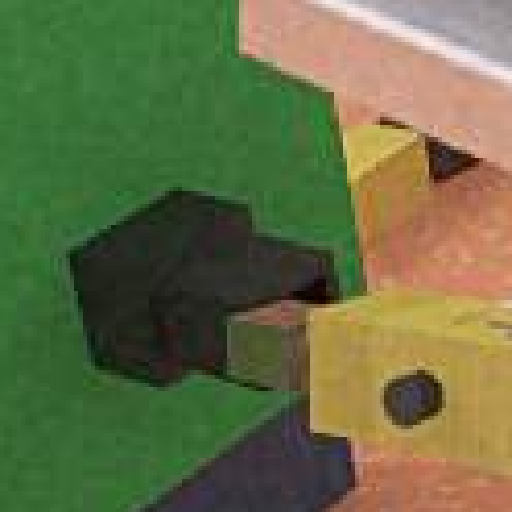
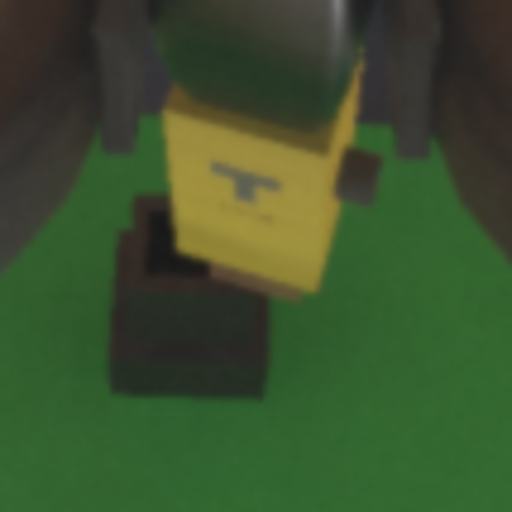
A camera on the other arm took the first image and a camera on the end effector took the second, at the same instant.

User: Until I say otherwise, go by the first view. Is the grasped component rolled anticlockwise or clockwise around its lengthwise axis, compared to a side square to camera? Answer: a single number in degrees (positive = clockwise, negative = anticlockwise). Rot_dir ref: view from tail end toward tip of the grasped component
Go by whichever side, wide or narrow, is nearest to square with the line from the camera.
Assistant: -19
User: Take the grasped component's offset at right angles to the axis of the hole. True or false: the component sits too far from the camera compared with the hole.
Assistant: False
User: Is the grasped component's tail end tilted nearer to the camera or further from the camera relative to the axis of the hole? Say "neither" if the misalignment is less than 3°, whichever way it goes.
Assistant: neither
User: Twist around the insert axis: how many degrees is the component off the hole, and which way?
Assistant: 16°, clockwise
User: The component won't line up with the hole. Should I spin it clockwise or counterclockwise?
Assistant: Spin it 16° counterclockwise.
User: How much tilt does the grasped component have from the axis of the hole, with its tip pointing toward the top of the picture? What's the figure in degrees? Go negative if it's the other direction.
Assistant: -4
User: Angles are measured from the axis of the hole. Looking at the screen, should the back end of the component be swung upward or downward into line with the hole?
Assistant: downward
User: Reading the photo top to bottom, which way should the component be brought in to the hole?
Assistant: Toward the top
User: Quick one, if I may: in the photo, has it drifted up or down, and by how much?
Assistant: Down, 3 mm
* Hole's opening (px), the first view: [300, 321]
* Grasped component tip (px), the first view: [256, 338]
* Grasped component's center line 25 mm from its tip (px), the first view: [455, 377]
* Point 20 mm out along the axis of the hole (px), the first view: [451, 362]
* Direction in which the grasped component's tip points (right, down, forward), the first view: [-0.77, -0.10, 0.63]
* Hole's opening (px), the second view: [194, 243]
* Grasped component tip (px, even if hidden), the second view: [264, 261]
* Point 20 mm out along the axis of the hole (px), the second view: [198, 152]
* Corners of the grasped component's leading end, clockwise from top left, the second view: [231, 221], [314, 245], [297, 303], [213, 277]
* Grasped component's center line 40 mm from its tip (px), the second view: [266, 76]
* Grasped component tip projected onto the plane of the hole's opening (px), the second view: [263, 263]
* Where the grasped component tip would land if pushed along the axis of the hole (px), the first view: [251, 336]
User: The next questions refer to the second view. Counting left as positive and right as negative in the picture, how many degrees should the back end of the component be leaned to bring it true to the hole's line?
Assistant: -3°
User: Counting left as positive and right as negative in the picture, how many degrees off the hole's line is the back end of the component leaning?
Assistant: 3°
